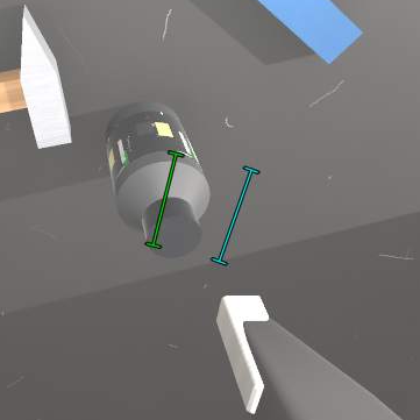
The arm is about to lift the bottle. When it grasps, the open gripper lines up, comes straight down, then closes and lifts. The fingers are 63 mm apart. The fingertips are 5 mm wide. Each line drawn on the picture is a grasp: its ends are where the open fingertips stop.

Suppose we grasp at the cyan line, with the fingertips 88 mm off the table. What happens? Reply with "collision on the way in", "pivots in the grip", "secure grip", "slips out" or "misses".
misses
